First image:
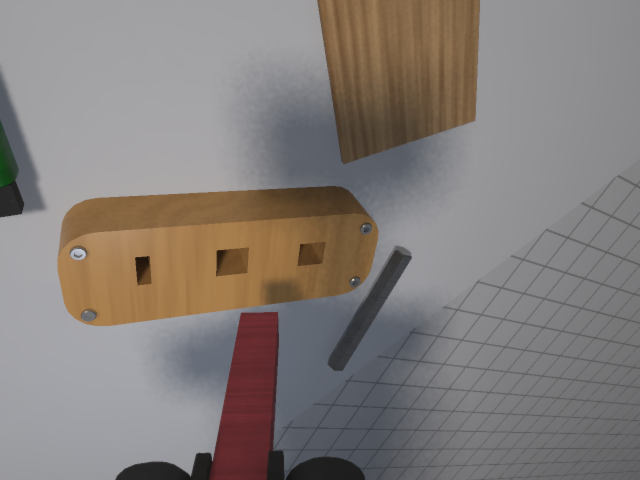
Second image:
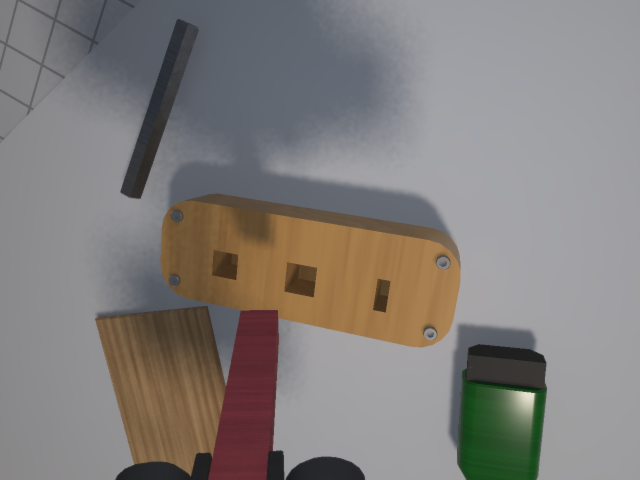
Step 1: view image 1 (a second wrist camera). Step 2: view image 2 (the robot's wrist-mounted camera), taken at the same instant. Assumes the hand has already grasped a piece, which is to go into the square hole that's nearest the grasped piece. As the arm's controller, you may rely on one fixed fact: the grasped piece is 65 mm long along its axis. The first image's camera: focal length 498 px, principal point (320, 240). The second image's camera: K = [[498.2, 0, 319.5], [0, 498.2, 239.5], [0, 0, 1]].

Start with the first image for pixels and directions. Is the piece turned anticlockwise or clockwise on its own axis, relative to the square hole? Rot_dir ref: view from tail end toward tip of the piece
anticlockwise
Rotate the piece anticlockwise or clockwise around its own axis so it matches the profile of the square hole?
clockwise
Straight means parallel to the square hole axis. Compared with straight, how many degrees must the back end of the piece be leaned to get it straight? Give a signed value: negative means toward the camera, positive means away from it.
+14.9°
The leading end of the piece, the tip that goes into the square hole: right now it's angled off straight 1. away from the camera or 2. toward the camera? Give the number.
1
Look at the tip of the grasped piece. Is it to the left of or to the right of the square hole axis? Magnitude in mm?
1.2 mm right
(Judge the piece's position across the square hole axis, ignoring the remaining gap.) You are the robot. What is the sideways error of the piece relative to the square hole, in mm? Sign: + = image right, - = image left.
+1.2 mm
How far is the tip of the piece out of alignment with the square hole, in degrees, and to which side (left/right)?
14.5 degrees, right
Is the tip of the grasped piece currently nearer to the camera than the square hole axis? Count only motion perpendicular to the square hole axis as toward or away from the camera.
yes
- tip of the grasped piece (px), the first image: (260, 327)
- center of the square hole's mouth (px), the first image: (232, 262)
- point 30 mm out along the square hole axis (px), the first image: (256, 332)
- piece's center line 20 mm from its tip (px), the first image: (253, 382)
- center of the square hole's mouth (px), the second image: (300, 279)
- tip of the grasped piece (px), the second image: (260, 325)
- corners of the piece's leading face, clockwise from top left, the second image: (240, 310), (278, 309), (278, 340), (242, 341)
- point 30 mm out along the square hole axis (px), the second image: (264, 314)
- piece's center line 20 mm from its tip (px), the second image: (253, 380)
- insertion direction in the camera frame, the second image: [0.25, -0.21, 0.94]
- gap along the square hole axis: 31.0 mm
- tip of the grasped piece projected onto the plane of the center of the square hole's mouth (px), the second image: (298, 287)
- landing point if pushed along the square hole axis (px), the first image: (234, 254)
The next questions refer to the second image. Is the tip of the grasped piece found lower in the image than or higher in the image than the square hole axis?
lower
